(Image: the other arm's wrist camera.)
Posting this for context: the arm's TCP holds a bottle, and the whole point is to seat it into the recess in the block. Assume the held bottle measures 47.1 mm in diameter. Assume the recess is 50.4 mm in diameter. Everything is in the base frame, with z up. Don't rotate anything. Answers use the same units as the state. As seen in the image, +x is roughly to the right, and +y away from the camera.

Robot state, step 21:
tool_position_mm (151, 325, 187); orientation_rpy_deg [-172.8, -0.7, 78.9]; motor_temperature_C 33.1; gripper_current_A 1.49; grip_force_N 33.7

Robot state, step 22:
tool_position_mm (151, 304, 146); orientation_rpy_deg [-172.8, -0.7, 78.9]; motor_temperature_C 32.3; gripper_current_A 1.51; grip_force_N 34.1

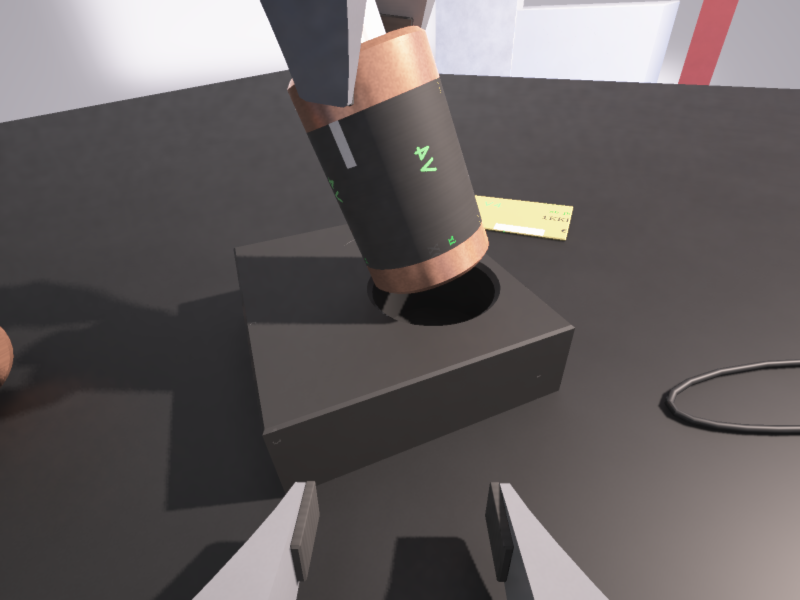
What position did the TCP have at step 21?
(151, 325, 187)

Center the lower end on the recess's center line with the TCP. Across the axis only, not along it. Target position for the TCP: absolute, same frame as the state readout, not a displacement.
(152, 305, 146)

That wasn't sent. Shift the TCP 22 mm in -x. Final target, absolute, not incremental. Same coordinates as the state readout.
(129, 304, 146)
